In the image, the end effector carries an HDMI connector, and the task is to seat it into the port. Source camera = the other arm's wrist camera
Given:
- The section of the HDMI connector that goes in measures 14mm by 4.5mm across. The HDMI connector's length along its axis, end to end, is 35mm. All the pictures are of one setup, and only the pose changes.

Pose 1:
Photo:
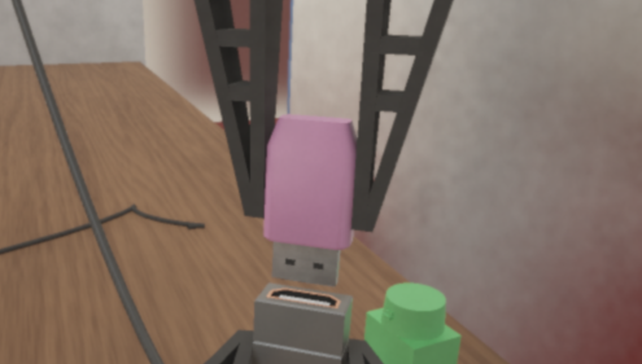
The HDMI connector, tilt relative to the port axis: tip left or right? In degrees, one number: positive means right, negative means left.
0.0

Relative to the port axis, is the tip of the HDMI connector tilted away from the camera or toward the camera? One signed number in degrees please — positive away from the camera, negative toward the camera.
0.1

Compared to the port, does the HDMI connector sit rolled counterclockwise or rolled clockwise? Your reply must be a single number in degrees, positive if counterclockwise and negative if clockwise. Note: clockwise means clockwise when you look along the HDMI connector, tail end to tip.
0.0
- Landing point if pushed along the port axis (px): (304, 297)
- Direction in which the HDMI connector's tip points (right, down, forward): [-0.03, 0.95, 0.30]

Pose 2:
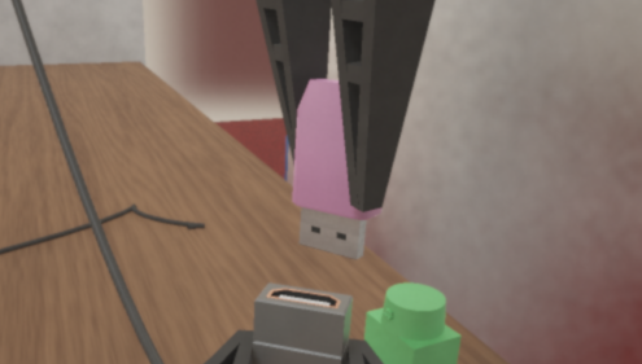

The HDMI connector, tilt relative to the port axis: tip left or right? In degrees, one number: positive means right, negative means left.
-0.3

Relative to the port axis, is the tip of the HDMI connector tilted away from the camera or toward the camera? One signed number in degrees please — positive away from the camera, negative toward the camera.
-0.6

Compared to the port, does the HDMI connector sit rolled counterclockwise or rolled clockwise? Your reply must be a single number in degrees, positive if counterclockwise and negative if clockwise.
-19.8
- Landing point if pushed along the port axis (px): (328, 300)
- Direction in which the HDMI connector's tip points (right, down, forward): [-0.04, 0.96, 0.29]

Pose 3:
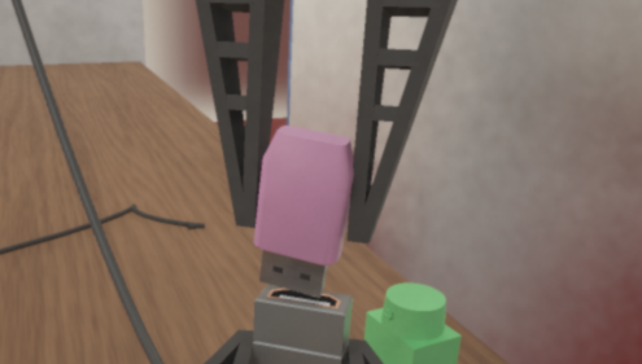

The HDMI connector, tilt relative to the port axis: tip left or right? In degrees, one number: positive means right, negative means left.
-4.3

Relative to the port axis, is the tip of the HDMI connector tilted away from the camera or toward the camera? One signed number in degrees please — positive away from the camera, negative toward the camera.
7.5

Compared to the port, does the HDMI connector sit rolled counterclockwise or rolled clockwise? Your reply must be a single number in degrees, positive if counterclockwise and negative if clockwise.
-2.0
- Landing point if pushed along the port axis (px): (291, 292)
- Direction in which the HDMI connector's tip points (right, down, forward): [-0.10, 0.90, 0.42]

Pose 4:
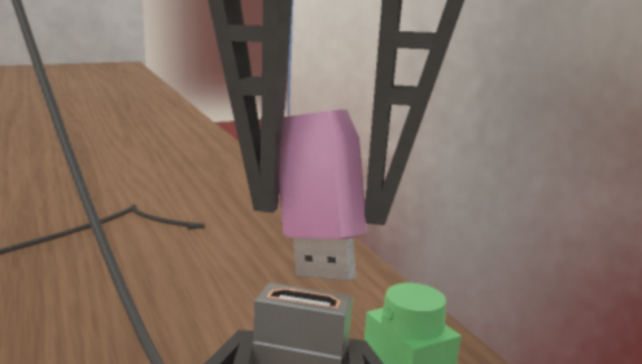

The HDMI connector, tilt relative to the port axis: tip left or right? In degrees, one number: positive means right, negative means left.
8.9

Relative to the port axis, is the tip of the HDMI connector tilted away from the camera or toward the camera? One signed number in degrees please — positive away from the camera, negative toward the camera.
-9.7

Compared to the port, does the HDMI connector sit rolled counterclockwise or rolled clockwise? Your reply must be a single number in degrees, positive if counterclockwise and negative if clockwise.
-26.2
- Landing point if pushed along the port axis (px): (326, 300)
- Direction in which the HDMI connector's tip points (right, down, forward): [0.10, 0.99, 0.11]

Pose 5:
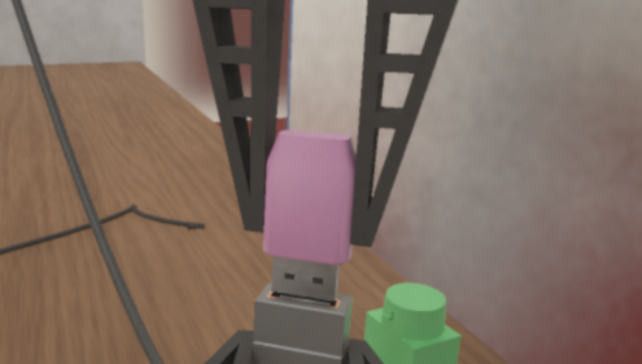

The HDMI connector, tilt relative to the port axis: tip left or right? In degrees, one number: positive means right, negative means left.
0.0

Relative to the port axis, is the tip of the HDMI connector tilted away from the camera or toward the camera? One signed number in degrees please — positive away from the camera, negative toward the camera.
0.0

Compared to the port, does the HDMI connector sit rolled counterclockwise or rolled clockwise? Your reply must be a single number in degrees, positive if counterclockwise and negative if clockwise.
0.0
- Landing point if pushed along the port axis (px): (304, 297)
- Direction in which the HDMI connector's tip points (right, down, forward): [-0.04, 0.96, 0.29]
